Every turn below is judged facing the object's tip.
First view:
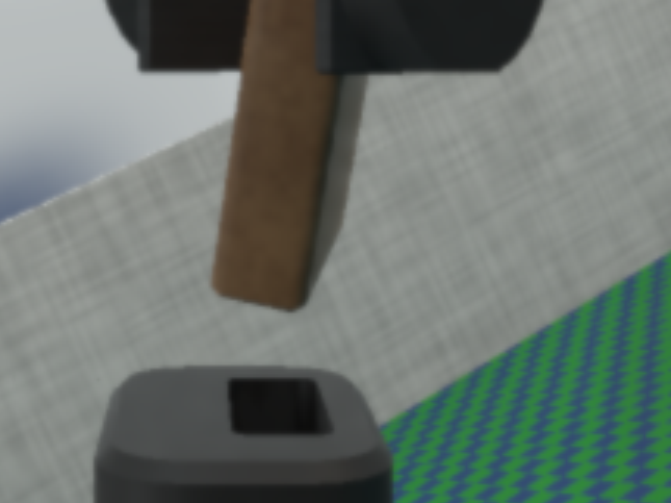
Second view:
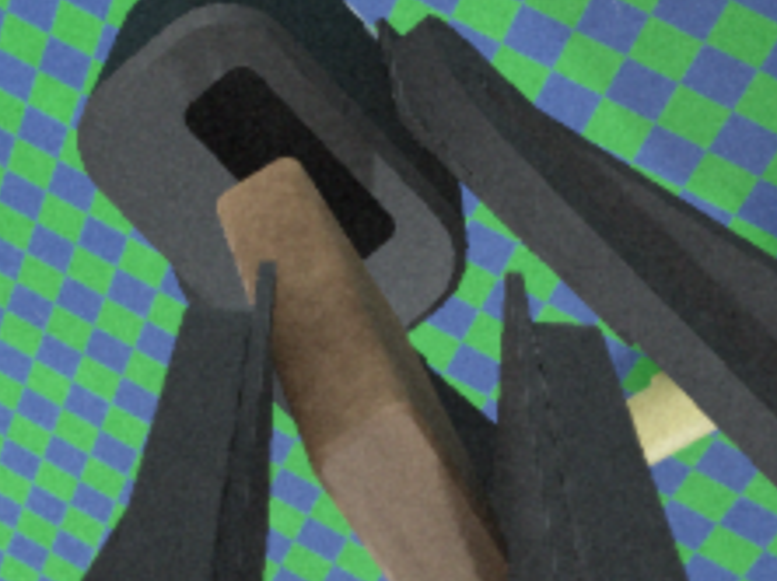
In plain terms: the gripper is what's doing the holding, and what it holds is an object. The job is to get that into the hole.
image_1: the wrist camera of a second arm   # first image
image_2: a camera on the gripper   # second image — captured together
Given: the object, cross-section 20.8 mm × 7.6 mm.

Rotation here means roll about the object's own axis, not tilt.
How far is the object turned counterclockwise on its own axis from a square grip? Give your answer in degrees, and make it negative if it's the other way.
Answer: -30
